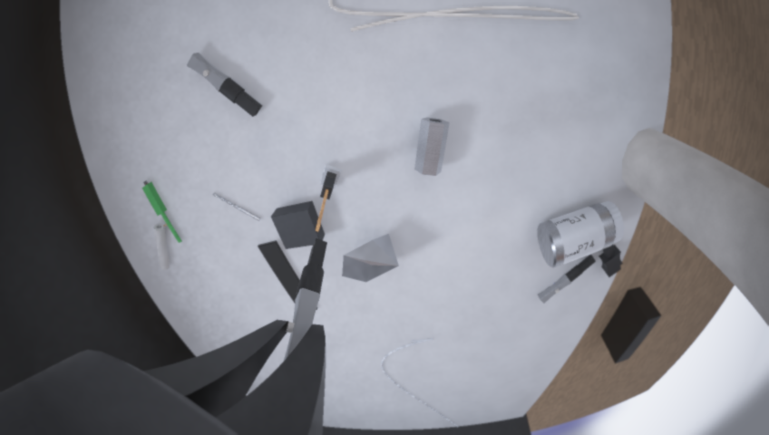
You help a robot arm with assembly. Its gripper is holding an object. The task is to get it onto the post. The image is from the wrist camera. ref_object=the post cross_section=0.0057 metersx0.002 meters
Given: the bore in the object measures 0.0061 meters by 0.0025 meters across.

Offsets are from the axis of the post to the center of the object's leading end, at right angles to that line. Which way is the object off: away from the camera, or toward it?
away
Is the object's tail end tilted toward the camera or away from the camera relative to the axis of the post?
away
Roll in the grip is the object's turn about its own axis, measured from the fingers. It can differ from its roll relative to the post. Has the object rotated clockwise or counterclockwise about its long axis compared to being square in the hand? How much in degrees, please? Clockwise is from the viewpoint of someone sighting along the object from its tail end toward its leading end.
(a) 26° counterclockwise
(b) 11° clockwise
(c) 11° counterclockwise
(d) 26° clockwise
d
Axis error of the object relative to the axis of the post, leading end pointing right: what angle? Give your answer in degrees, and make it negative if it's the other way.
1
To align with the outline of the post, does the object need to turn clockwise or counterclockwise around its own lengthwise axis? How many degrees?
counterclockwise, 6°
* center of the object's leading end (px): x=319, y=245
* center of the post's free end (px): x=317, y=227
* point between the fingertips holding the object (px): x=300, y=326
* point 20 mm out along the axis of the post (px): x=313, y=246
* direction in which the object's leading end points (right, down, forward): [-0.02, -0.60, 0.80]
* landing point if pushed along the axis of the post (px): x=321, y=234
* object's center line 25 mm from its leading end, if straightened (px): x=314, y=272
